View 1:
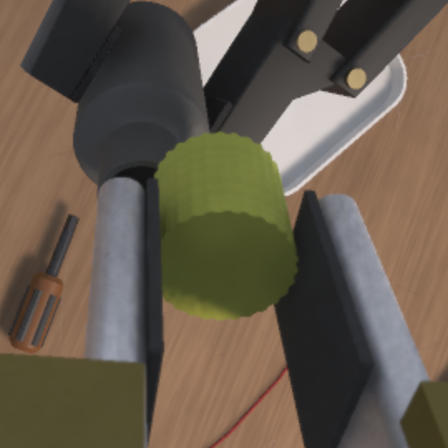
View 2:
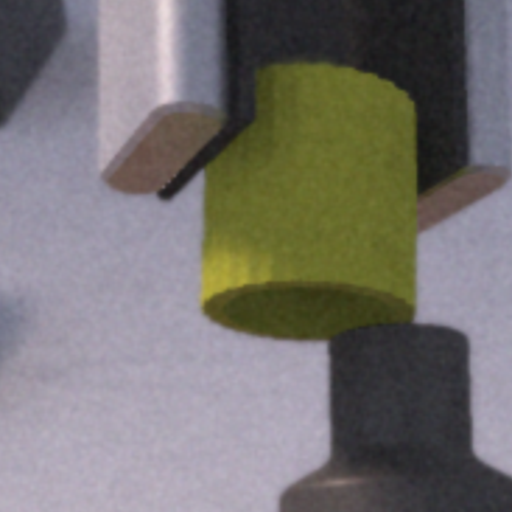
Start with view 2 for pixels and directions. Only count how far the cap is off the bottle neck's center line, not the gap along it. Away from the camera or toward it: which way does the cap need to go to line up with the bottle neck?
away
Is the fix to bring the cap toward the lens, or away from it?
Away from the lens, 9.7 mm.
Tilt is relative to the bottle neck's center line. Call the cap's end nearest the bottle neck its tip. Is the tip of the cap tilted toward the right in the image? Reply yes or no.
no
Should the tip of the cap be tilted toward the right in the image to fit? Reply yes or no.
yes
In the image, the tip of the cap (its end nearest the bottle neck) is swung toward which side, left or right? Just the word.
left
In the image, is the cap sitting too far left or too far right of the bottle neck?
Left
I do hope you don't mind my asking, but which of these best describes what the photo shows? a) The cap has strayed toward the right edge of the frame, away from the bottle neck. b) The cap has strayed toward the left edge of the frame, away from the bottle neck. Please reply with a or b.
b
